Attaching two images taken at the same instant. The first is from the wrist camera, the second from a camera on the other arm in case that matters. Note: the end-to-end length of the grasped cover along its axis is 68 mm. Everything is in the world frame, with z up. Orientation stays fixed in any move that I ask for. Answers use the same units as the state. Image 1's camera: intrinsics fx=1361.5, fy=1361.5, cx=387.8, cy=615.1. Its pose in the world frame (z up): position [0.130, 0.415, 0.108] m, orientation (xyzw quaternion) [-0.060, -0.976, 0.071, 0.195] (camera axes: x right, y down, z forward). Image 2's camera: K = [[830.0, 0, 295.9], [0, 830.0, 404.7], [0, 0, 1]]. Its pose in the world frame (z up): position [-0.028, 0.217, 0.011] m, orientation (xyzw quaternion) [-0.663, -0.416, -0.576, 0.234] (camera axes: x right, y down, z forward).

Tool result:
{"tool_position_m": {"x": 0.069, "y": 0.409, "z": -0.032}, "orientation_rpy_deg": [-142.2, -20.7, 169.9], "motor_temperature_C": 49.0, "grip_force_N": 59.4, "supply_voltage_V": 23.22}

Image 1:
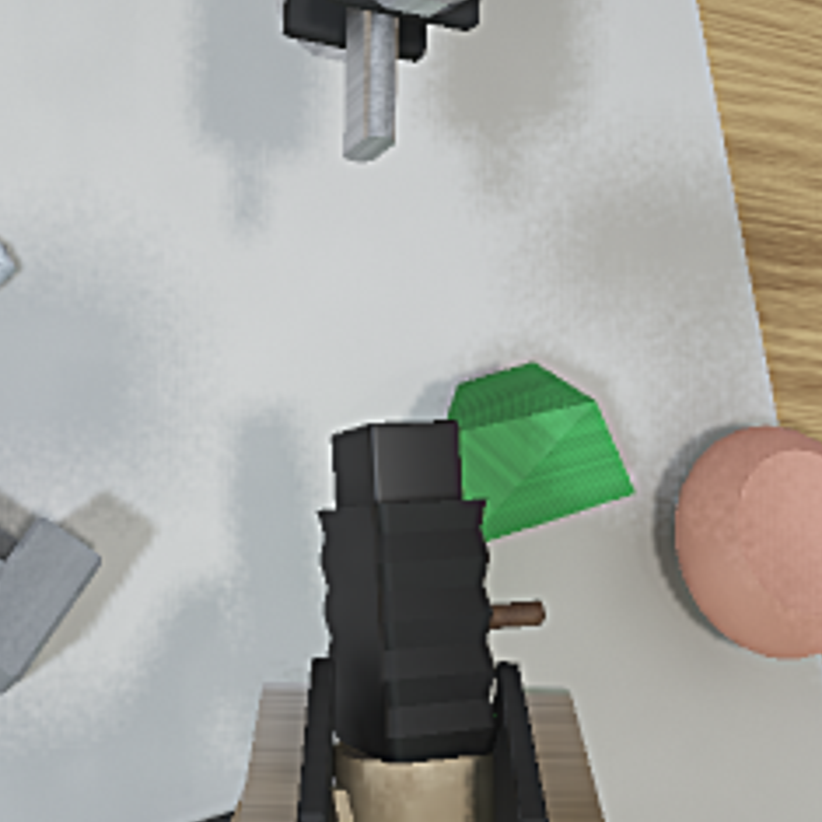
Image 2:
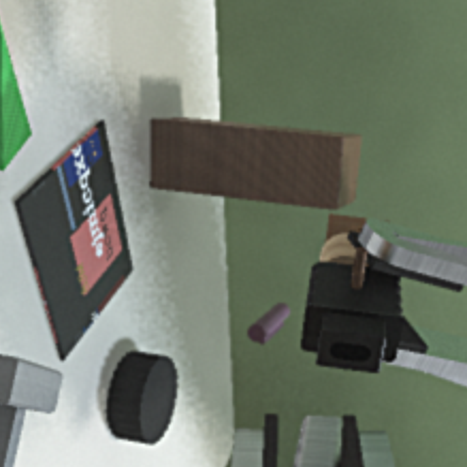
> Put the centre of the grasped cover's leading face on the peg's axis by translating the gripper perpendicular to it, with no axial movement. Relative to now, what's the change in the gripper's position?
{"x": 0.002, "y": -0.001, "z": -0.003}
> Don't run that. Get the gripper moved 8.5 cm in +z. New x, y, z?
{"x": 0.069, "y": 0.409, "z": 0.053}
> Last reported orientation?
[-142.2, -20.7, 169.9]
